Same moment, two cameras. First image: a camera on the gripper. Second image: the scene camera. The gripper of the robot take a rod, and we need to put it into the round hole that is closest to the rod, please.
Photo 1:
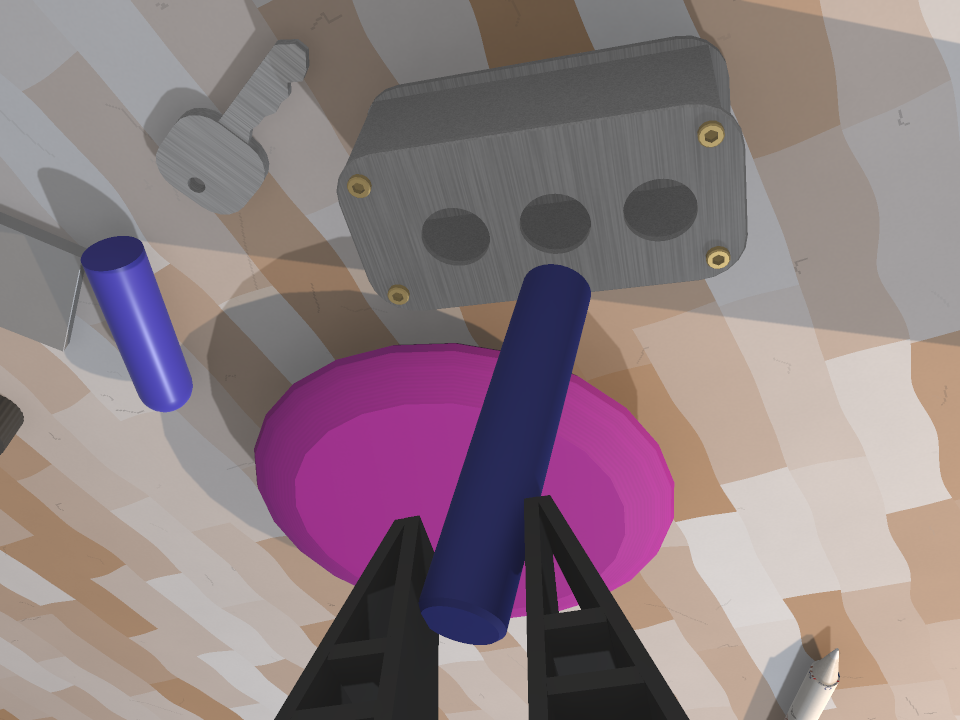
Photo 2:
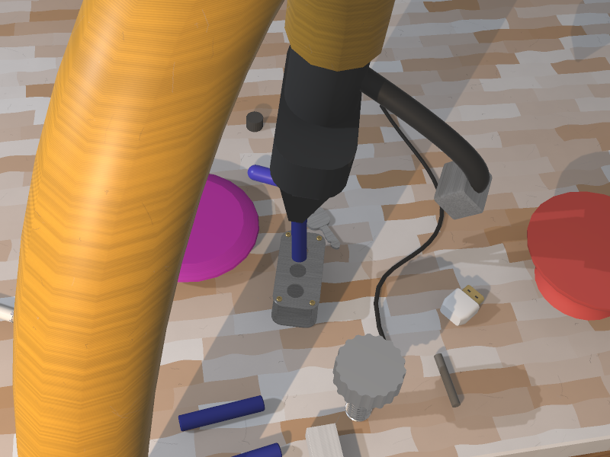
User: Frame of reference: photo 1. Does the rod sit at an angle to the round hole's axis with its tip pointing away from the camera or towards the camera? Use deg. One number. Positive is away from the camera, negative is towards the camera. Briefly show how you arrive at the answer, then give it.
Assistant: Tip at [557, 287]
50 mm back along its center line: [483, 545]
If it were straight, that would be at [539, 528]
The difference has a component of 27.9 px away from the camera
At about 4.6 px/mm, that's 27.9 / 4.6 = 6.1 mm
Its rear end leans asin(6.1 / 50) = 7° that way, so its tip points towards the camera
=> -7
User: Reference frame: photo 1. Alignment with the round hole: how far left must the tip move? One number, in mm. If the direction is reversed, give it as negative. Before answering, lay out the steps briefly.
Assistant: Tip at [557, 287], round hole at [555, 224]
Gap along the axis ≈ 19.2 mm
Pushed straight in, it lands at [562, 223]
Its miss has a component of 7.0 px right
Scale that way ≈ 5.41 px/mm
Offset = 7.0 / 5.41 = 1.3 mm
=> 1.3
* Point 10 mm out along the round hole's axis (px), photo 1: [552, 256]
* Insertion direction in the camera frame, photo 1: [0.11, -0.67, 0.73]
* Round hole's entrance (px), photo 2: [297, 270]
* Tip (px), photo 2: [299, 257]
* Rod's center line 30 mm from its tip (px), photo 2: [299, 228]
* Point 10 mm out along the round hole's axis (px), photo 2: [298, 263]
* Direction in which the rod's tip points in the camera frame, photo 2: [0.00, 0.74, 0.67]
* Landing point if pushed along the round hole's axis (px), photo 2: [297, 271]
